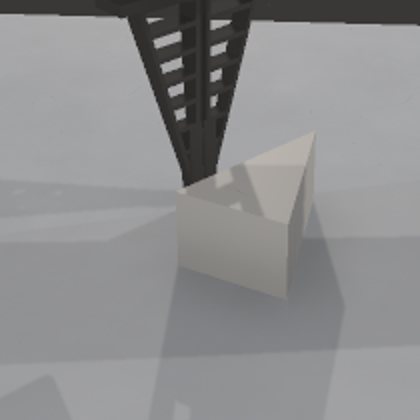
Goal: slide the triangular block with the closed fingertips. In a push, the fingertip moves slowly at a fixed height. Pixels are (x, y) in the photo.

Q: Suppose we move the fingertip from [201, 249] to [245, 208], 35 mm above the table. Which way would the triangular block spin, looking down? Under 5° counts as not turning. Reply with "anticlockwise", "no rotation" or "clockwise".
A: no rotation
